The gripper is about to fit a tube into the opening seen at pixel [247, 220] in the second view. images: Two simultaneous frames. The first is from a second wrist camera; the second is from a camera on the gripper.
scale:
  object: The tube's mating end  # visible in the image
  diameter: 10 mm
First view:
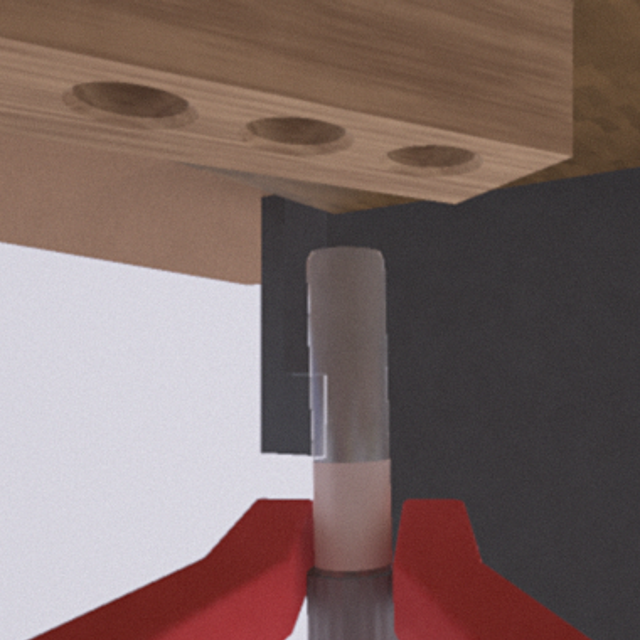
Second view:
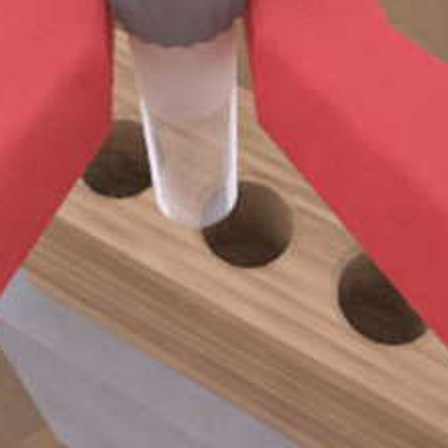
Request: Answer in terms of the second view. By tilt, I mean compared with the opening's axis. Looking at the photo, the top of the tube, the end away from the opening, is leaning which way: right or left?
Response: left

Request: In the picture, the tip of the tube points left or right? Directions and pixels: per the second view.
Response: right

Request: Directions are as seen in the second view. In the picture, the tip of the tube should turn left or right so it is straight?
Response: left

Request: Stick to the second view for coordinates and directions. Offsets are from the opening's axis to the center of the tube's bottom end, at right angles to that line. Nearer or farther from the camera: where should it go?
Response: farther

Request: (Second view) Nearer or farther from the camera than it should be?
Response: nearer

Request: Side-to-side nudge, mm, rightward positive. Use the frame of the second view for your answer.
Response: 6.8 mm

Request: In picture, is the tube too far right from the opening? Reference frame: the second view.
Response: No

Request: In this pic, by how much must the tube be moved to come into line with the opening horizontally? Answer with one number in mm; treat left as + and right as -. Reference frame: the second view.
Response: -6.8 mm
